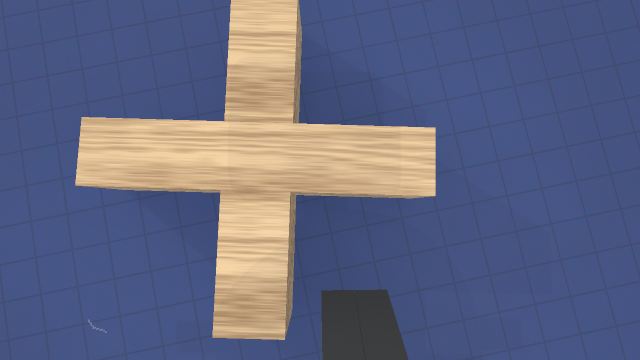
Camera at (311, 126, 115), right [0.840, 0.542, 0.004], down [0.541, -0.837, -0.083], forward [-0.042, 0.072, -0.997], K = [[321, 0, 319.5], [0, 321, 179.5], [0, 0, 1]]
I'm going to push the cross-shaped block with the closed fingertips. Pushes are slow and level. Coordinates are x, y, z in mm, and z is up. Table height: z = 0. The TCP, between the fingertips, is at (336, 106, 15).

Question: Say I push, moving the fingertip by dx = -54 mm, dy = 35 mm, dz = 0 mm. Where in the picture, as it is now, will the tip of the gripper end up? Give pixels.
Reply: (268, 116)

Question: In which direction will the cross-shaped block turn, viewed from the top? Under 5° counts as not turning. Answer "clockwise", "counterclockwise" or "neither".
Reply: counterclockwise
